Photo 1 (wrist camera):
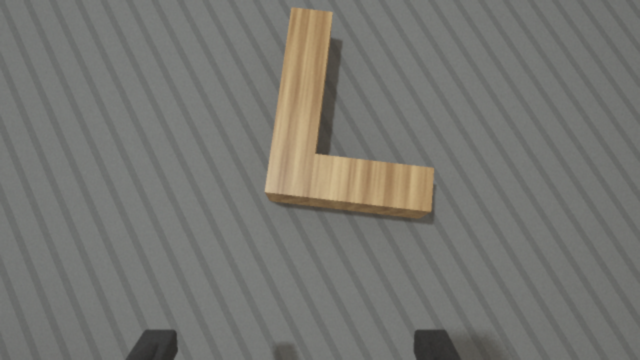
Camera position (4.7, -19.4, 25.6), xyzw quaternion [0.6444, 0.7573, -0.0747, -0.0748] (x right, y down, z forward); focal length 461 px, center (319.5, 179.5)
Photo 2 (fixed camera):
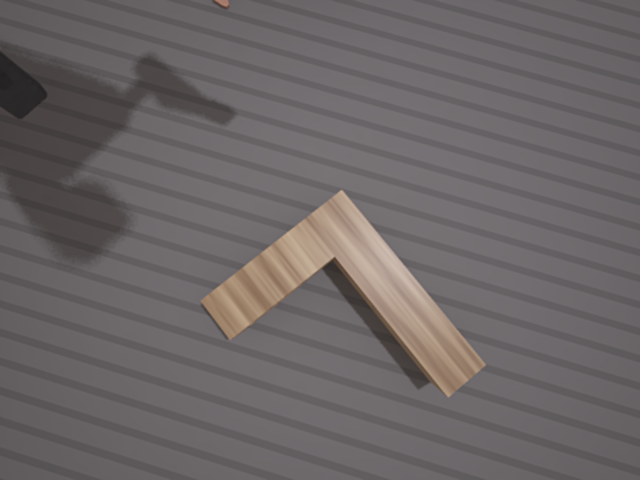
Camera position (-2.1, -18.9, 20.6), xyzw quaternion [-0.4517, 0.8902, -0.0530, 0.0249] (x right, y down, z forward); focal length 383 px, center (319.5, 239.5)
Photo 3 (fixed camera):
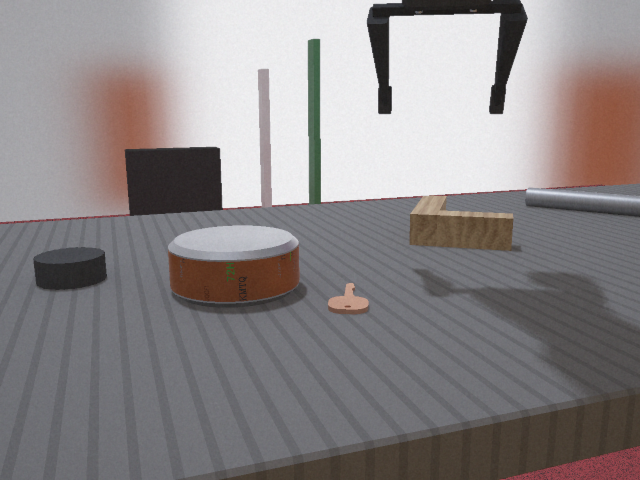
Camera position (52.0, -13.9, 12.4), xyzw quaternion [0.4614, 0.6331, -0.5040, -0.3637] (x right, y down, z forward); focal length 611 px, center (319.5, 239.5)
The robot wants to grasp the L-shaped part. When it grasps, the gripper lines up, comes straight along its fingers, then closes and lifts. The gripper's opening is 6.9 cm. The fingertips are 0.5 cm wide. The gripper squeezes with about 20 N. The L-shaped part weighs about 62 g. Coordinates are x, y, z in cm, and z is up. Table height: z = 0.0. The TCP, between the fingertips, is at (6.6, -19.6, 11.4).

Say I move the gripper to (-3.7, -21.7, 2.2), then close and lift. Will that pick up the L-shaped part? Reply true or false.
true

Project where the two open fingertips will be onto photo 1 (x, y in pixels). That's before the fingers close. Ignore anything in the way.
(230, 112) and (360, 113)

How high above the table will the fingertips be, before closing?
2.2 cm
